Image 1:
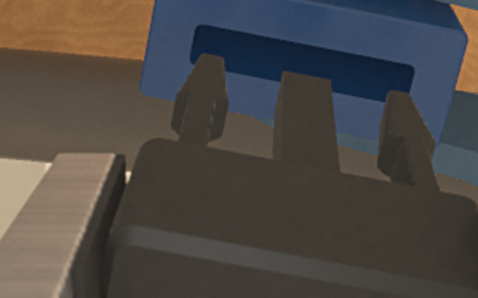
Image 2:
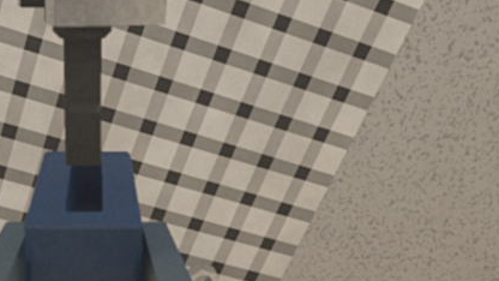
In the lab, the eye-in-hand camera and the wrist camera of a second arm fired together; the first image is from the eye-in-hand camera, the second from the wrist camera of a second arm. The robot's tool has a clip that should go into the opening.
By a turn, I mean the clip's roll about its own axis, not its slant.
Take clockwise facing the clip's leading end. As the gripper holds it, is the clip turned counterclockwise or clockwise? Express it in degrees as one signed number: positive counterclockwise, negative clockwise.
12.0
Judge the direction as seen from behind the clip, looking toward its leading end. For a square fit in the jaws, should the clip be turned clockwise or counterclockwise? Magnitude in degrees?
Counterclockwise, 12.0°
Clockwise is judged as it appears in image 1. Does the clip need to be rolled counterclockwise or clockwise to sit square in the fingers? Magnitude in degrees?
Counterclockwise, 12.0°
